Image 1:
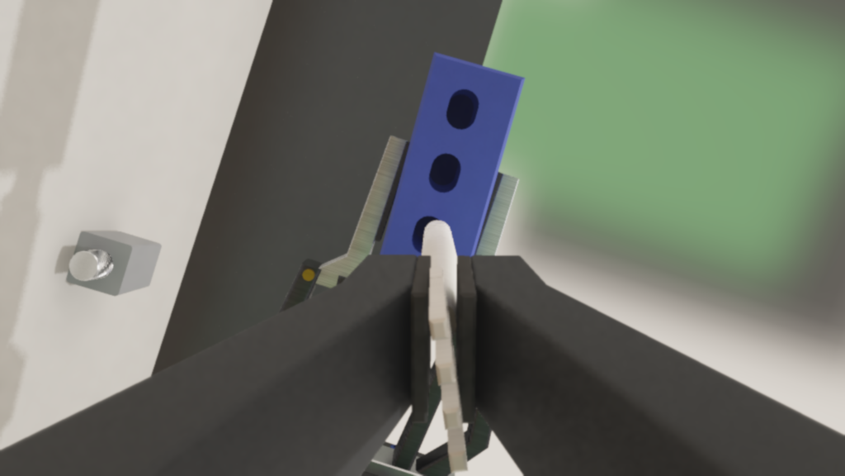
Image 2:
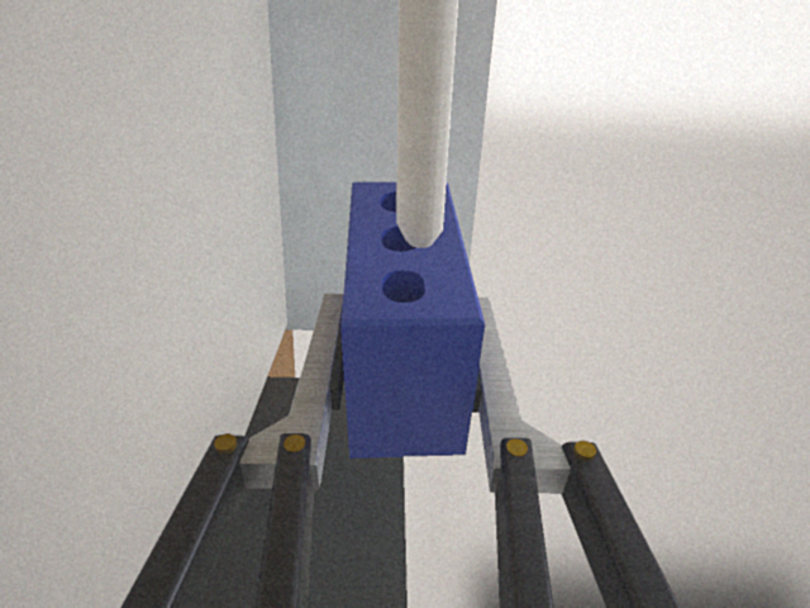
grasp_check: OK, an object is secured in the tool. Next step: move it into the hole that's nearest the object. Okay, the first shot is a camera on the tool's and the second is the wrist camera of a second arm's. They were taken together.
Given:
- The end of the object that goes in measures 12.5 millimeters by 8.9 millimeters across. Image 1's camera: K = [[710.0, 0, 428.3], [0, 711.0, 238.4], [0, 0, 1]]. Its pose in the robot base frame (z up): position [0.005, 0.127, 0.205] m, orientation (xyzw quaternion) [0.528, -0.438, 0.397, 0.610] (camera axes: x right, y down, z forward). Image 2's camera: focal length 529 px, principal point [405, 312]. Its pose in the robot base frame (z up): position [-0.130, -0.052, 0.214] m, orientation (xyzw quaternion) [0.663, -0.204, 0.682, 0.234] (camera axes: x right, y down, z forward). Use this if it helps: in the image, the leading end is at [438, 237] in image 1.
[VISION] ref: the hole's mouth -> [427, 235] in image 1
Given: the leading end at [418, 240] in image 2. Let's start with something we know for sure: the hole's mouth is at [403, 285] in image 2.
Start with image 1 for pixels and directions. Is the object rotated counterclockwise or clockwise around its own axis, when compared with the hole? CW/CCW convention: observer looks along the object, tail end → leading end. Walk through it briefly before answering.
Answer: Across its leading end, its midline runs from [430, 238] to [446, 236]
Matched to the hole, that would run from [430, 235] to [445, 239]
So it's rolled about 24° counterclockwise
Final answer: Counterclockwise
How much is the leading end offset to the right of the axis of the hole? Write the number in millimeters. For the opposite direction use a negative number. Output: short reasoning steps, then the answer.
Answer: Leading end at [438, 237], hole at [427, 235]
Gap along the axis ≈ 11.6 mm
Pushed straight in, it lands at [438, 232]
Its miss has a component of 10.6 px right
Scale that way ≈ 2.83 px/mm
Offset = 10.6 / 2.83 = 3.7 mm
Final answer: +3.7
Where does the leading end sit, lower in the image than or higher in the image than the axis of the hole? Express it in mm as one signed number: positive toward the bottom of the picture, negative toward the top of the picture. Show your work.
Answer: Leading end at [438, 237], hole at [427, 235]
Gap along the axis ≈ 11.6 mm
Pushed straight in, it lands at [438, 232]
Its miss has a component of 2.5 px toward the top of the picture
Scale that way ≈ 2.8 px/mm
Offset = 2.5 / 2.8 = 0.9 mm
Final answer: -0.9
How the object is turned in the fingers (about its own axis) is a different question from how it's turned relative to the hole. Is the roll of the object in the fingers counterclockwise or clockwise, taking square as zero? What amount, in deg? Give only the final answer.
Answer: 8° counterclockwise
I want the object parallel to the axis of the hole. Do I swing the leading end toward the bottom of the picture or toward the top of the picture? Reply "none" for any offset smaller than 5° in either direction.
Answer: none
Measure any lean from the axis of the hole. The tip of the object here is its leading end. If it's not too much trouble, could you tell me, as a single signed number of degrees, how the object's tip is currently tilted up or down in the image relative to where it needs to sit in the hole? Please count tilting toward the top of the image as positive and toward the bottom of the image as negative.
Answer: -2°
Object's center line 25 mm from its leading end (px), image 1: [438, 247]
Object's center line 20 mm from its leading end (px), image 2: [422, 155]
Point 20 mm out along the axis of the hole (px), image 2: [405, 211]
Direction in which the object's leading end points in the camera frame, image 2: [-0.02, 0.81, 0.59]
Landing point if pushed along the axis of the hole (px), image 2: [416, 281]
